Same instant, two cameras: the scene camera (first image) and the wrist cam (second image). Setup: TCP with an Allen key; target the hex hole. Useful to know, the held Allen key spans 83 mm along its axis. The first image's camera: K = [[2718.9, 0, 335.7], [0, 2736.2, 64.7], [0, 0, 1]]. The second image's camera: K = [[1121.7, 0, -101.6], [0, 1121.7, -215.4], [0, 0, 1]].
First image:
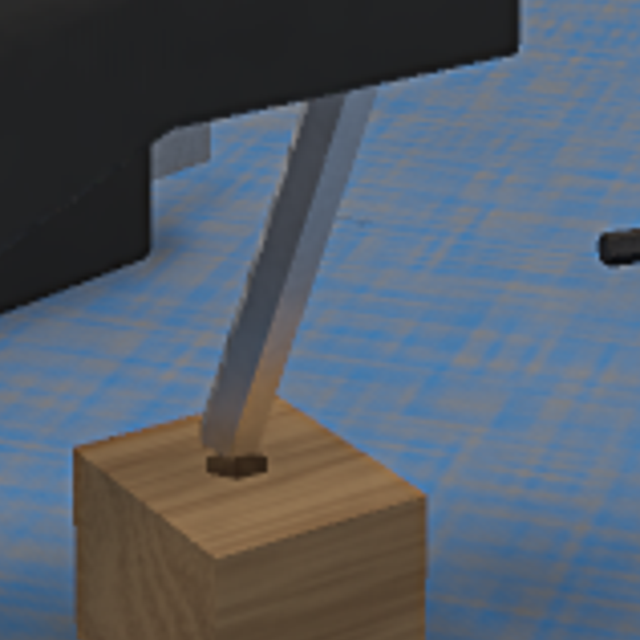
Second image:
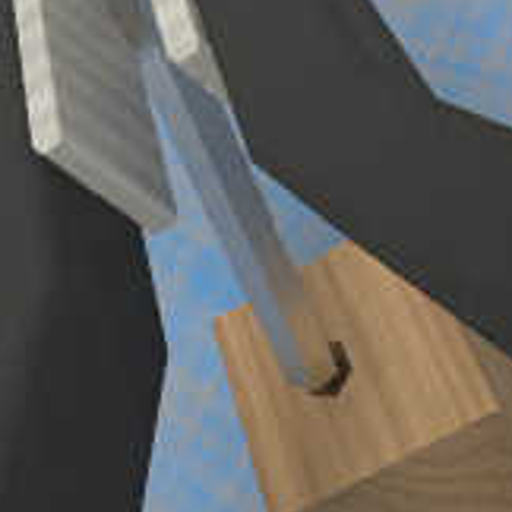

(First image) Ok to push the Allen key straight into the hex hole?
Not yet. Swing the Allen key's tail end 14° left and 16° away from the camera, pivoting on its tip. Move the Allen key 0.001 m right. Then slide it straight in.
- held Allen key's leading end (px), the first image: (227, 439)
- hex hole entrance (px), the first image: (236, 464)
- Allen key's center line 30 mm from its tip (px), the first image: (332, 118)
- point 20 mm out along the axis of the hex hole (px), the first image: (236, 214)
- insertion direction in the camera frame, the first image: [-0.01, 0.95, 0.30]
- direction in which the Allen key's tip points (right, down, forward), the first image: [-0.26, 0.81, 0.53]
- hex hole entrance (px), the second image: (324, 367)
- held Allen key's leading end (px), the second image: (309, 366)
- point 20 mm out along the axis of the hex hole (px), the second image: (176, 261)
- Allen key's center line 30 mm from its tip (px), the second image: (193, 113)
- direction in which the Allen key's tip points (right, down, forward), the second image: [0.42, 0.82, 0.38]
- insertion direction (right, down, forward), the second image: [0.72, 0.60, 0.35]
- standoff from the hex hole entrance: 0.002 m
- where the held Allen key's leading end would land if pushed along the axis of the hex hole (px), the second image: (323, 376)
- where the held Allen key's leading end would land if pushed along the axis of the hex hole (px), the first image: (227, 464)

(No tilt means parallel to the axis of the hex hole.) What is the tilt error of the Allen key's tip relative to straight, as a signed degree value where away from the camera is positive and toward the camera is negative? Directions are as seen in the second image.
+8°

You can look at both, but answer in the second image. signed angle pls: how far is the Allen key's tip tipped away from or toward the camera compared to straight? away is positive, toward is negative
+8°
